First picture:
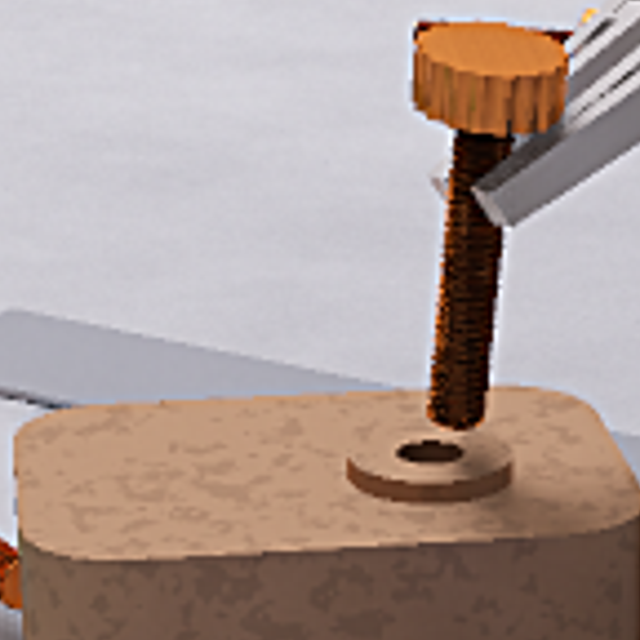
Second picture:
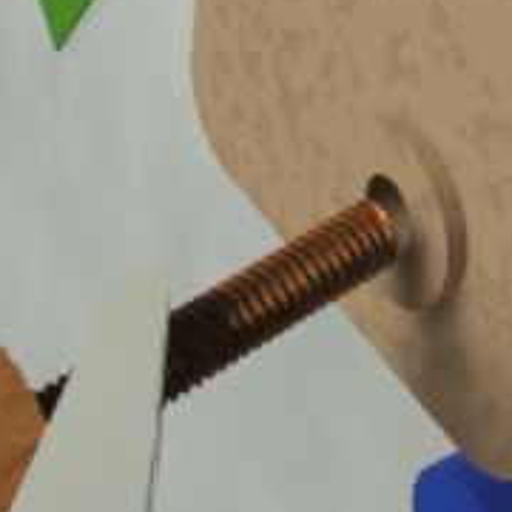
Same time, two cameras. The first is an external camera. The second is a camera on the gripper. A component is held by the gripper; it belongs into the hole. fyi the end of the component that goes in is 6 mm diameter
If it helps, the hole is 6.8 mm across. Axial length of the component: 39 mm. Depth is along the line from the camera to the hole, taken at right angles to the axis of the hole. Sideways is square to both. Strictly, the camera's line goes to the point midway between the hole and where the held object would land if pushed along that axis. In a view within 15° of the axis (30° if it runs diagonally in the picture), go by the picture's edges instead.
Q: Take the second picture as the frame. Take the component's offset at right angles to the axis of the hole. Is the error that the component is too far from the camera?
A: No
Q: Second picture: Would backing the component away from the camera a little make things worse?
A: No
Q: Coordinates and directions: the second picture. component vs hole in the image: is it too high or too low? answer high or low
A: low
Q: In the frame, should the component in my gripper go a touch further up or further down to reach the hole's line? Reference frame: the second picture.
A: up
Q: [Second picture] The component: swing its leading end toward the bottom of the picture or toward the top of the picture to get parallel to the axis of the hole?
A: down
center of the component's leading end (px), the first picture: (455, 417)
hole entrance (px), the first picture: (430, 452)
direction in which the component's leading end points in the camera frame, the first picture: [-0.11, 0.86, 0.50]
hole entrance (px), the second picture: (387, 213)
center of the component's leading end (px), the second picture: (379, 230)
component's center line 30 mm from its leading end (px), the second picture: (67, 419)
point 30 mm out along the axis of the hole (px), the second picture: (77, 329)
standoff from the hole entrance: 3 mm
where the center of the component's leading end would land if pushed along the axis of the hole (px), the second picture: (407, 219)
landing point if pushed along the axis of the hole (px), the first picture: (455, 446)
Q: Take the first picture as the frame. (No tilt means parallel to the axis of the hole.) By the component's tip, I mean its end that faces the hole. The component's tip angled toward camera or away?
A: away
